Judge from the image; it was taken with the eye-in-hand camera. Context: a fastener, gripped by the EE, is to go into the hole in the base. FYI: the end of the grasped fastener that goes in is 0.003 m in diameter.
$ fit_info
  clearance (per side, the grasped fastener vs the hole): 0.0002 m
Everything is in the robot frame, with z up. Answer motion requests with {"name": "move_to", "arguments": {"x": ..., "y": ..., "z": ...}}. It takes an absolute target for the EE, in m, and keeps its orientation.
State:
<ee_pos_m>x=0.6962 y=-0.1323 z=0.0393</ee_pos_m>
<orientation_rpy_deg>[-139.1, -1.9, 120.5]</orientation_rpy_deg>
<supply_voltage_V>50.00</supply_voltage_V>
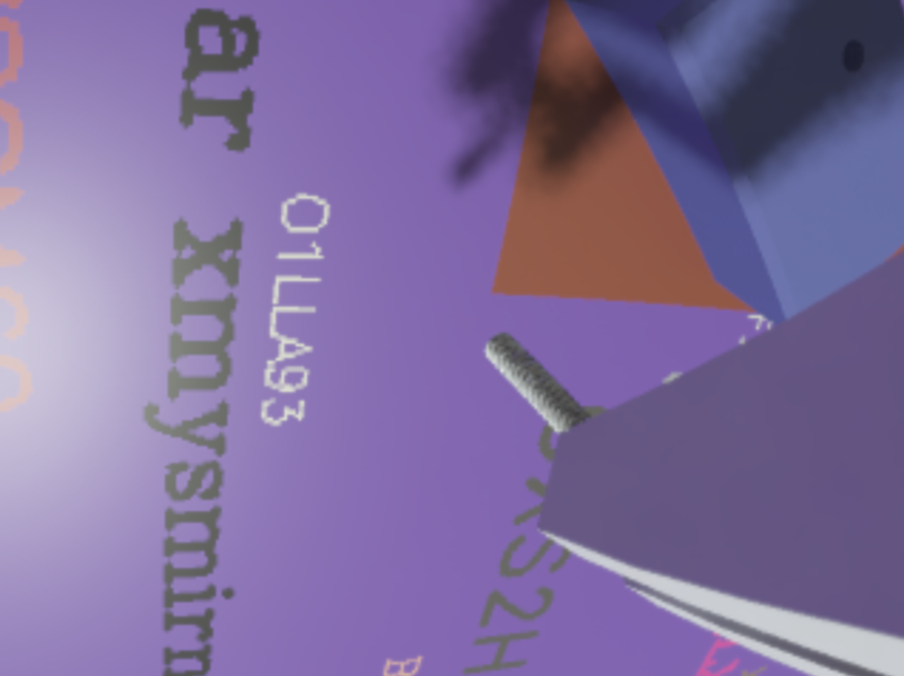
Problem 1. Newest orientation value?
[-139.1, -1.9, 120.5]
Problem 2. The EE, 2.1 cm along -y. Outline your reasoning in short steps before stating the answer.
Now at x=0.6962 y=-0.1323 z=0.0393
Move by x=0.0000 y=-0.0210 z=0.0000
x: 0.6962 + 0.0000 = 0.6962
y: -0.1323 - 0.0210 = -0.1533
z: 0.0393 + 0.0000 = 0.0393
So: {"name": "move_to", "arguments": {"x": 0.6962, "y": -0.1533, "z": 0.0393}}
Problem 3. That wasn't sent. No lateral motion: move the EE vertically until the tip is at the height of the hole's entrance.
{"name": "move_to", "arguments": {"x": 0.6962, "y": -0.1323, "z": 0.0369}}
